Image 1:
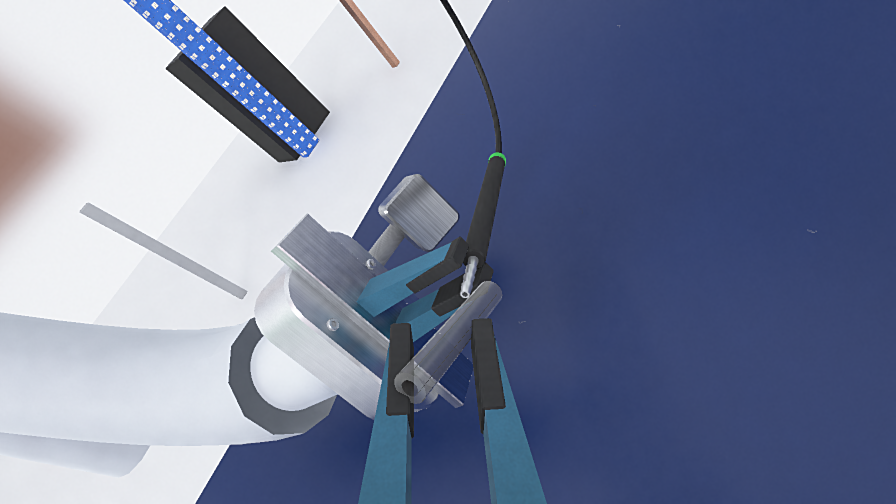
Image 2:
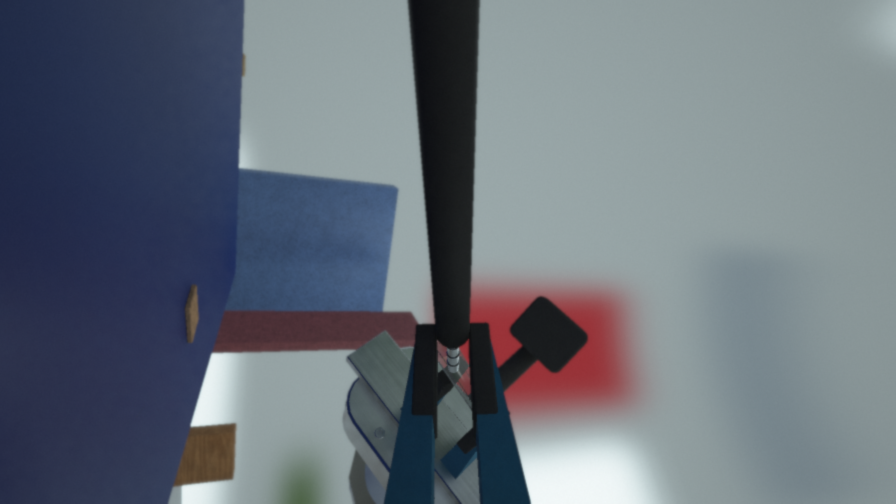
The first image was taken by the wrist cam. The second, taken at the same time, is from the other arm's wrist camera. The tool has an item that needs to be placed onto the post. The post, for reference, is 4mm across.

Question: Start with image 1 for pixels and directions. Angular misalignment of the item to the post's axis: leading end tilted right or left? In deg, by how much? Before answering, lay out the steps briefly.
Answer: Leading end at (490, 292)
50 mm back along its center line: (414, 383)
If it were straight, that would be at (468, 424)
The difference has a component of 60.9 px left
At about 4.25 px/mm, that's 60.9 / 4.25 = 14.3 mm
Its tail end leans asin(14.3 / 50) = 17° that way, so its leading end points right
=> 17° right
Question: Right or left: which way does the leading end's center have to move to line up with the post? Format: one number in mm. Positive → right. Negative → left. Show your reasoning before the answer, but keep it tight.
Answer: Leading end at (490, 292), post at (464, 294)
Gap along the axis ≈ 1.4 mm
Pushed straight on, it lands at (490, 289)
Its miss has a component of 24.4 px right
Scale that way ≈ 2.99 px/mm
Offset = 24.4 / 2.99 = 8.2 mm
=> -8.2
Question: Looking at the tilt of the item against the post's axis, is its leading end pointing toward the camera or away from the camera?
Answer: Away
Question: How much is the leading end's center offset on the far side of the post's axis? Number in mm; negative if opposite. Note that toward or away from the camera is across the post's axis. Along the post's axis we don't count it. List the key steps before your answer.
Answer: Image 1: leading end at (490, 292), post at (464, 294)
Image 2: leading end at (442, 345), post at (453, 368)
Let g be the gap along the axis, d the offset away from image 1's camera, and s the offset to the right in image 1
s ≈ 8.2 mm
In image 1 it looks -2.7 mm out along the axis: 0.65 g + 0.76 d - 0.03 s = -2.7
In image 2 it looks -3.5 mm across the axis (right is positive): -0.64 d - 0.77 s = -3.5
Solving: g = 1.4 mm, d = -4.4 mm
=> -4.4
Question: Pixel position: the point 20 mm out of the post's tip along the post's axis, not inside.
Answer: (454, 336)
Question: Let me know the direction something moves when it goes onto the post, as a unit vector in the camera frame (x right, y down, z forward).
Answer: [0.19, -0.55, 0.81]
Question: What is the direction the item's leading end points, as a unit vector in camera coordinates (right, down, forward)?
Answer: [0.45, -0.35, 0.82]
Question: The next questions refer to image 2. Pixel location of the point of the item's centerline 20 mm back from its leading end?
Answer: (461, 375)
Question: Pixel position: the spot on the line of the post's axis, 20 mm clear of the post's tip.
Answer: (454, 394)
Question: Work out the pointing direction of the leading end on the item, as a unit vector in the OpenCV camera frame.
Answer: [-0.34, -0.67, -0.66]
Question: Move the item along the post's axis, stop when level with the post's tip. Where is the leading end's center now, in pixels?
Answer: (442, 343)
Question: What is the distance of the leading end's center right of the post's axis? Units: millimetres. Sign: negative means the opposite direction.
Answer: -3.2
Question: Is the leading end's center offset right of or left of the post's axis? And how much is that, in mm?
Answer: 3.2 mm left
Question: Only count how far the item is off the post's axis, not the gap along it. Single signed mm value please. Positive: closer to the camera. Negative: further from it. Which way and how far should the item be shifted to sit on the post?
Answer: 8.7
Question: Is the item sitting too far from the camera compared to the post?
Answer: Yes
